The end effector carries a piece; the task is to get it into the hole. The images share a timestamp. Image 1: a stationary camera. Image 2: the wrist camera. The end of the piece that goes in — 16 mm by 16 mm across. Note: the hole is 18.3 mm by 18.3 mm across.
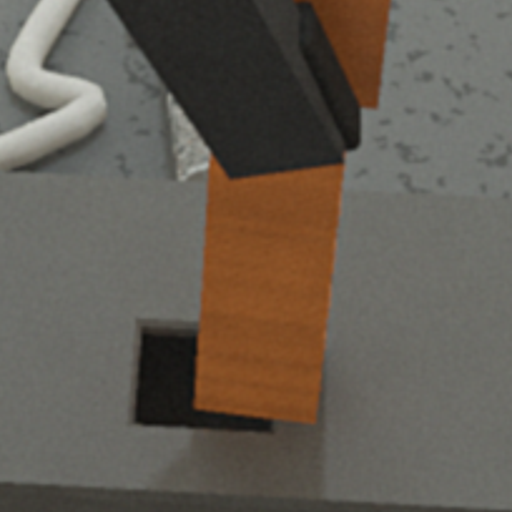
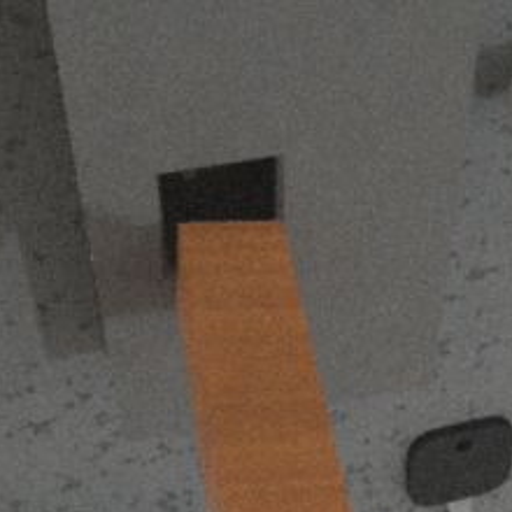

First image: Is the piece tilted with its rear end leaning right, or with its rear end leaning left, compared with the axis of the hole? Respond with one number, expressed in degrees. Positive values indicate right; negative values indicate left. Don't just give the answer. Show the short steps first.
Tip at (261, 368)
30 mm back along its center line: (274, 218)
If it were straight, that would be at (273, 203)
The difference has a component of 1.5 px right
At about 7.9 px/mm, that's 1.5 / 7.9 = 0.2 mm
Its rear end leans asin(0.2 / 30) = 0° that way
So: 0

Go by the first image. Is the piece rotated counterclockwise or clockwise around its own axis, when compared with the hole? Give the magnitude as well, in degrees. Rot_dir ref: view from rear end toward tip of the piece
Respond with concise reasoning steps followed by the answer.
Across its tip, its midline runs from (202, 360) to (321, 376)
Matched to the hole, that would run from (202, 365) to (321, 372)
So it's rolled about 5° clockwise
So: 5 degrees clockwise

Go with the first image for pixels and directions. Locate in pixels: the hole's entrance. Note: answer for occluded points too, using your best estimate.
(205, 374)

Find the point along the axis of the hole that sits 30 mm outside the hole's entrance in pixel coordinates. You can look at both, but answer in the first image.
(214, 209)

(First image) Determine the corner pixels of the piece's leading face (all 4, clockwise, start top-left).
(210, 315), (326, 330), (315, 424), (194, 408)

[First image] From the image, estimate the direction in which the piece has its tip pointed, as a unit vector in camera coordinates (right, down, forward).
[-0.03, 0.74, 0.67]

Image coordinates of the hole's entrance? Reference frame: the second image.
(221, 219)

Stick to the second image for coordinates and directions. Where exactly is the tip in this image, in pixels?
(228, 263)

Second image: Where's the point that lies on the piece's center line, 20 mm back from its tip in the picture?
(244, 351)

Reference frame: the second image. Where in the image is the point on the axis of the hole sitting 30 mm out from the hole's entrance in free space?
(267, 352)

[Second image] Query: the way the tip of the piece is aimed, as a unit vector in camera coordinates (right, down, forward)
[-0.15, -0.80, 0.58]

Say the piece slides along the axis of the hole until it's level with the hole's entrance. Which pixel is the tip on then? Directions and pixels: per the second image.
(226, 257)

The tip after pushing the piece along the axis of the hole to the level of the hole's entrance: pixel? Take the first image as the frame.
(261, 375)
